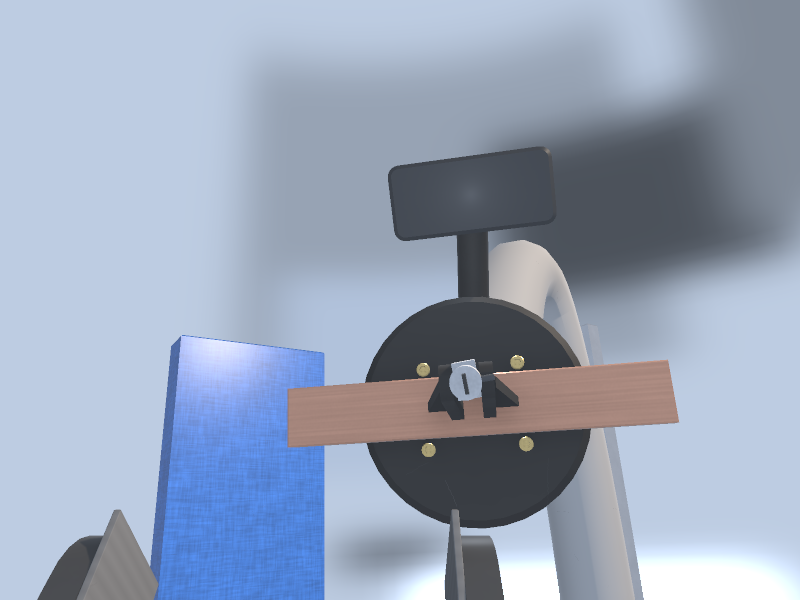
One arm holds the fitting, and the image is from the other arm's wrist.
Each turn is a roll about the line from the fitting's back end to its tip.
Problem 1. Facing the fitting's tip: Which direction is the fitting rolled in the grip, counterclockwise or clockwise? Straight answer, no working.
counterclockwise
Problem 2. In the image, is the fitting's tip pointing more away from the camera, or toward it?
toward
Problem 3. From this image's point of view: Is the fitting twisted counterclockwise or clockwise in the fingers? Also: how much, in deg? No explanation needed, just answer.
6 degrees counterclockwise
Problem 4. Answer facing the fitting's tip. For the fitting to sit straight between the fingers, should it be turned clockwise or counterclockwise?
clockwise
